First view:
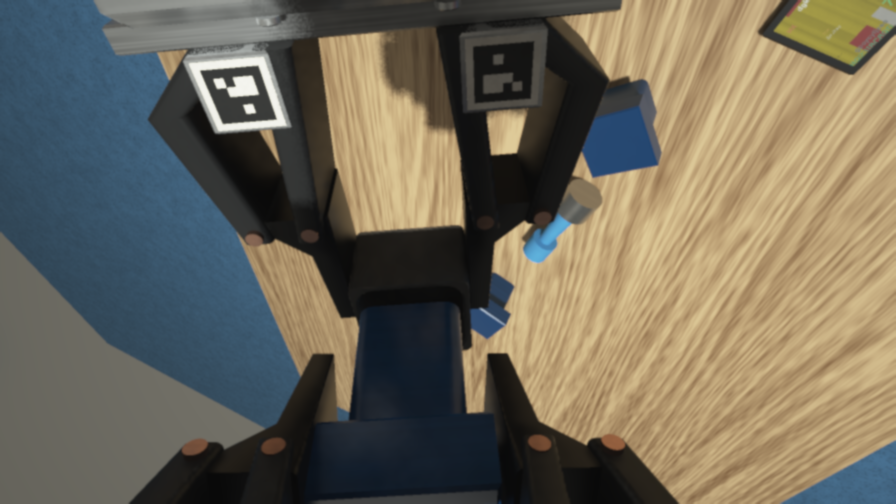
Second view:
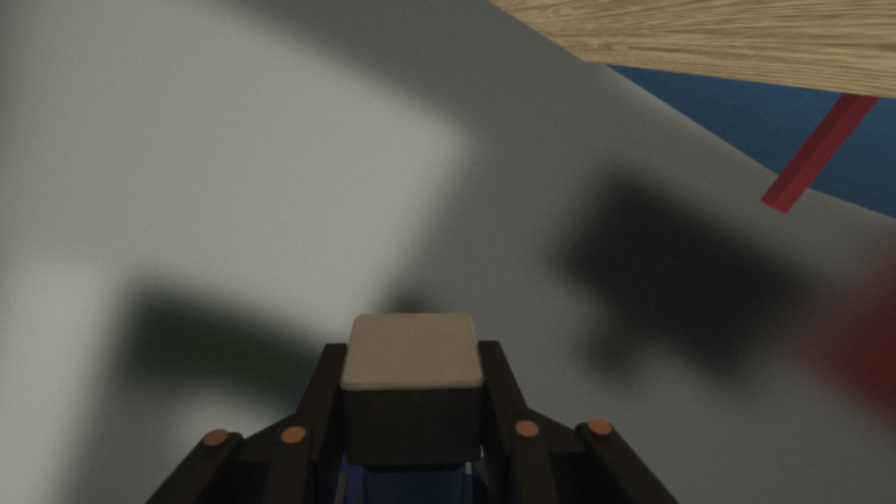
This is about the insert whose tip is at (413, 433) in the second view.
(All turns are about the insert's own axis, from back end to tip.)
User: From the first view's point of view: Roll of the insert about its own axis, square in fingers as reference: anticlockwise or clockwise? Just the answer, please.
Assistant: Anticlockwise
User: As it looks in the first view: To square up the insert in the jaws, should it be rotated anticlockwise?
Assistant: No
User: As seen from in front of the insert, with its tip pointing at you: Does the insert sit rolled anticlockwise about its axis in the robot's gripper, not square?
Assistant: No
